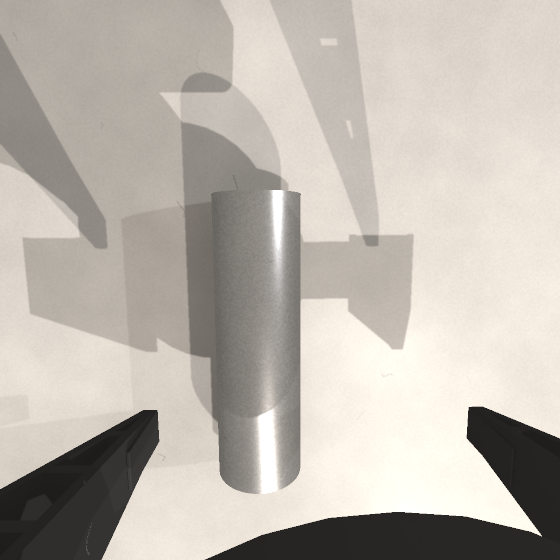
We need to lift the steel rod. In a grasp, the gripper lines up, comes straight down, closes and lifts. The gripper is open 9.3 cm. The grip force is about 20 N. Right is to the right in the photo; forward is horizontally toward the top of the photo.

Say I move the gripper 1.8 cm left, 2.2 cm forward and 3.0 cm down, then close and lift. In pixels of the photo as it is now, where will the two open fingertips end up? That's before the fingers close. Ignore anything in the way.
(131, 328) and (381, 326)

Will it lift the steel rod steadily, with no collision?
Yes.

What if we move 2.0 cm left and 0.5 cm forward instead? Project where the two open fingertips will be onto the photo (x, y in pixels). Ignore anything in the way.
(89, 409) and (400, 406)

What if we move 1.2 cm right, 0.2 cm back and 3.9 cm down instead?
(219, 379) and (448, 377)

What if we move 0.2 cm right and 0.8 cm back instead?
(166, 450) and (471, 447)
